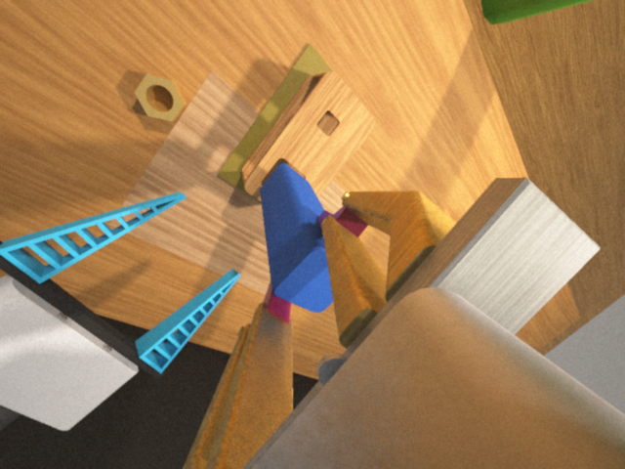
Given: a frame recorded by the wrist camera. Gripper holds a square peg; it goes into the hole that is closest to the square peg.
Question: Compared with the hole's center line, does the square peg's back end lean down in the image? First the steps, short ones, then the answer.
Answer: Tip at (285, 187)
50 mm back along its center line: (292, 210)
If it were straight, that would be at (296, 206)
The difference has a component of 4.0 px down in the image
At about 1.1 px/mm, that's 4.0 / 1.1 = 3.6 mm
Its back end leans asin(3.6 / 50) = 4° that way, so its tip points up in the image
=> yes
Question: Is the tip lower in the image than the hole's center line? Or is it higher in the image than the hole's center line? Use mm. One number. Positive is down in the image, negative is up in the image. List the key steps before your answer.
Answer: Tip at (285, 187), hole at (283, 181)
Gap along the axis ≈ 33.7 mm
Pushed straight in, it lands at (279, 178)
Its miss has a component of 3.4 px up in the image
Scale that way ≈ 0.87 px/mm
Offset = 3.4 / 0.87 = 3.9 mm
=> -3.9
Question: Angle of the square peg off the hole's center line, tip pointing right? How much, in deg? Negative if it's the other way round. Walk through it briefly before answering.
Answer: Tip at (285, 187)
50 mm back along its center line: (292, 210)
If it were straight, that would be at (296, 206)
The difference has a component of 3.9 px left
At about 1.17 px/mm, that's 3.9 / 1.17 = 3.3 mm
Its back end leans asin(3.3 / 50) = 4° that way, so its tip points right
=> +4
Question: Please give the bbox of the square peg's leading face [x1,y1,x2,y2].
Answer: [259, 162, 310, 210]
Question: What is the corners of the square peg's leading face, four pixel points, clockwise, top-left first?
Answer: (282, 162), (310, 184), (287, 210), (259, 191)
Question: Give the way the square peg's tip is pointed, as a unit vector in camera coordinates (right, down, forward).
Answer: [-0.22, -0.54, 0.81]
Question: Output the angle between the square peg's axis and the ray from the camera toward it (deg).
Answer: 24°
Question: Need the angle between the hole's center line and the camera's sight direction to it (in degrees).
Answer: 20°
